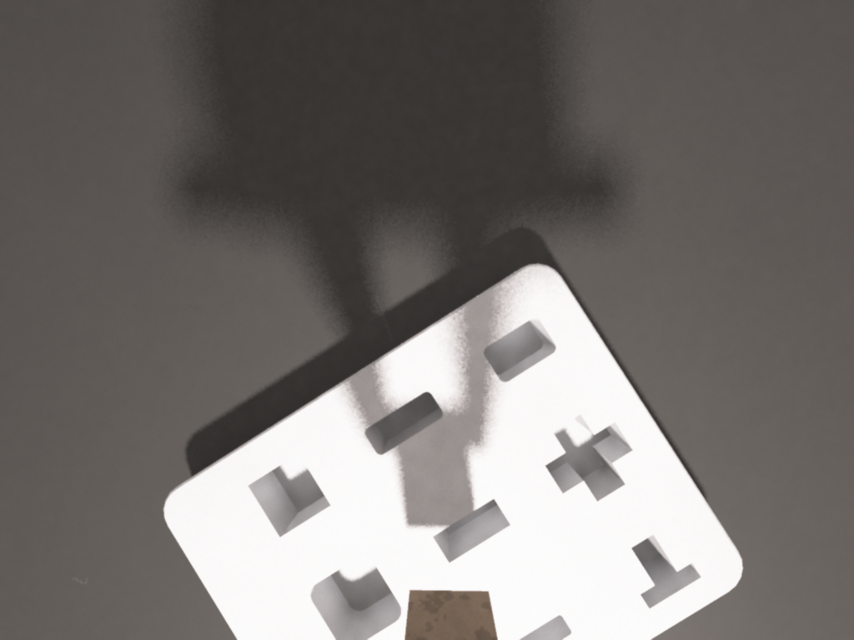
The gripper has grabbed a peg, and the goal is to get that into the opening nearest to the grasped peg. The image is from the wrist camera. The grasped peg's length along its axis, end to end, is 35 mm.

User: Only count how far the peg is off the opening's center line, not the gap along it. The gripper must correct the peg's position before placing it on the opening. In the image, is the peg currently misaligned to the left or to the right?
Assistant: To the left
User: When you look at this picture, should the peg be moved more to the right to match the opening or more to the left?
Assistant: right
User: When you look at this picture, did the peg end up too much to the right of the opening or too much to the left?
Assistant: left
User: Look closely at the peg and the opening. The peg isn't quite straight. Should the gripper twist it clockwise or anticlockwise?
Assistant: anticlockwise
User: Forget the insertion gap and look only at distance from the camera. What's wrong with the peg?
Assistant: Too far from the camera.
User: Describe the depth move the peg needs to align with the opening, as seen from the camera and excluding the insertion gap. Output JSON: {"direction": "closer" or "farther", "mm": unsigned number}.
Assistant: {"direction": "closer", "mm": 8.6}
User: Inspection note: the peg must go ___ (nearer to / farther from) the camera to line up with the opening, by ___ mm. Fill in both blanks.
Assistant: Nearer to, 8.6 mm
